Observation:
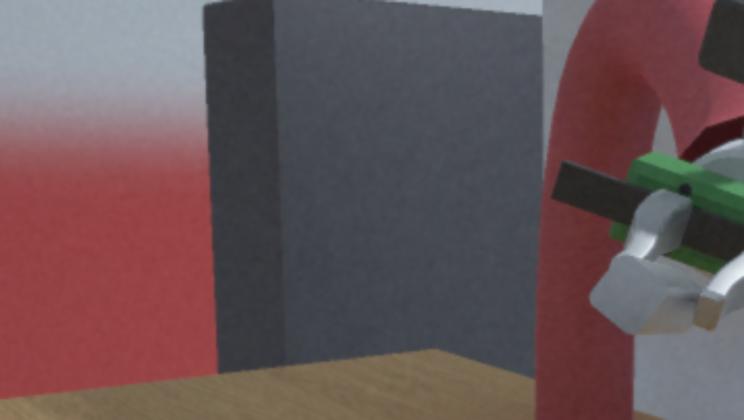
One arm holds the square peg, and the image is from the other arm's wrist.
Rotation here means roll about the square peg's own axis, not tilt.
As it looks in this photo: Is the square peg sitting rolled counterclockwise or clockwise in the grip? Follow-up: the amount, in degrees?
Clockwise, 19°
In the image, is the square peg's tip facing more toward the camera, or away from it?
Toward
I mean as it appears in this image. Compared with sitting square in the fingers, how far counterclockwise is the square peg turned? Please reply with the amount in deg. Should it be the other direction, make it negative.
-19
